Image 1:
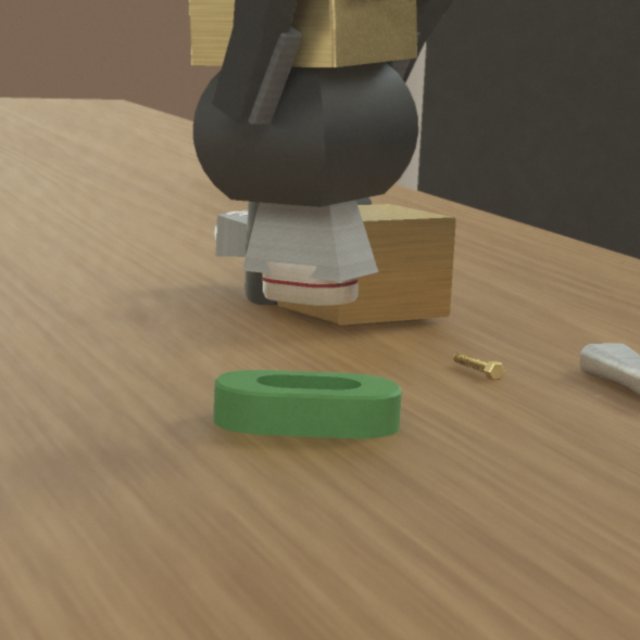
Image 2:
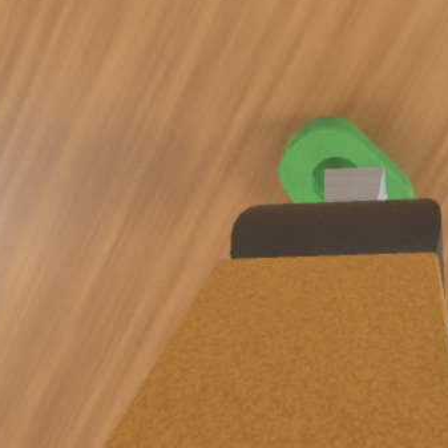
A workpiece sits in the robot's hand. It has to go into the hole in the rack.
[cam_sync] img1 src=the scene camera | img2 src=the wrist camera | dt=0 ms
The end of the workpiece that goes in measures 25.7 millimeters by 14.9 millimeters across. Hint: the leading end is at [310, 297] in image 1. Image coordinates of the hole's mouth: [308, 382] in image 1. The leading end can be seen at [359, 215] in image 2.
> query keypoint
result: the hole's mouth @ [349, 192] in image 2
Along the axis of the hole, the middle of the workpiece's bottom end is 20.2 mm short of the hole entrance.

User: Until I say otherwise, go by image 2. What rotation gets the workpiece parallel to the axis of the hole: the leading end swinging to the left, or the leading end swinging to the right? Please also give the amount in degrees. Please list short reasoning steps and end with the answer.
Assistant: Leading end at [359, 215]
50 mm back along its center line: [340, 356]
If it were straight, that would be at [360, 367]
The difference has a component of 19.6 px to the left
At about 6.07 px/mm, that's 19.6 / 6.07 = 3.2 mm
Its tail end leans asin(3.2 / 50) = 4° that way, so its leading end points to the right
So: Left, 4°
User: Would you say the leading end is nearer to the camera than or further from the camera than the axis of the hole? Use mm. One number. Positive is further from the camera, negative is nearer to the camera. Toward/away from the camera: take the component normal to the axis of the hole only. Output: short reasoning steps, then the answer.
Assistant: Image 2: leading end at [359, 215], hole at [349, 192]
Image 1: leading end at [310, 297], hole at [308, 382]
Let g be the gap along the axis, d the offset away from image 2's camera, and s the offset to the right in image 2
s ≈ 3.0 mm
In image 2 it looks 5.6 mm out along the axis: 0.44 g + 0.9 d - 0.02 s = 5.6
In image 1 it looks 20.7 mm out along the axis: 0.98 g - 0.15 d + 0.15 s = 20.7
Solving: g = 20.1 mm, d = -3.5 mm
So: -3.5
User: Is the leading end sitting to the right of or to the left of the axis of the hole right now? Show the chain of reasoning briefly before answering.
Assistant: Leading end at [359, 215], hole at [349, 192]
Gap along the axis ≈ 20.2 mm
Pushed straight in, it lands at [359, 181]
Its miss has a component of 10.1 px to the right
Scale that way ≈ 3.33 px/mm
Offset = 10.1 / 3.33 = 3.0 mm
So: Right
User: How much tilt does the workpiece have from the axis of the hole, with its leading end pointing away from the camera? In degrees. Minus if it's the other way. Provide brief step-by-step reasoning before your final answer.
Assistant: Leading end at [359, 215]
50 mm back along its center line: [340, 356]
If it were straight, that would be at [360, 367]
The difference has a component of 11.0 px nearer to the camera
At about 5.28 px/mm, that's 11.0 / 5.28 = 2.1 mm
Its tail end leans asin(2.1 / 50) = 2° that way, so its leading end points further from the camera
So: +2
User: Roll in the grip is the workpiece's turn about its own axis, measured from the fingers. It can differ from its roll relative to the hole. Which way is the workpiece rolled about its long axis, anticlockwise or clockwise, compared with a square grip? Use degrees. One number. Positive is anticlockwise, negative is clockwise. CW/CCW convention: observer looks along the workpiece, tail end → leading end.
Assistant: +4
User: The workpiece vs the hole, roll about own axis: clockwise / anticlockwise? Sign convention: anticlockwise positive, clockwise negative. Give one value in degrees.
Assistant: -41
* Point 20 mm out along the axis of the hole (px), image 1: [312, 302]
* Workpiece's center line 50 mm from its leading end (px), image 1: [304, 92]
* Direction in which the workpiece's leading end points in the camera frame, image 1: [0.04, 0.97, 0.23]
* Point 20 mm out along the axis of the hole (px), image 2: [347, 227]
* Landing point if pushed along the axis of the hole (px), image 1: [306, 378]
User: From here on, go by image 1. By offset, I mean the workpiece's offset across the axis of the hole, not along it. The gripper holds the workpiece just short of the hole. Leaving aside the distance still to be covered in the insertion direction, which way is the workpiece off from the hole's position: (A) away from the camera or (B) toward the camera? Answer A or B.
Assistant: A
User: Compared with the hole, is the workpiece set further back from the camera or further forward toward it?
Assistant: Further back
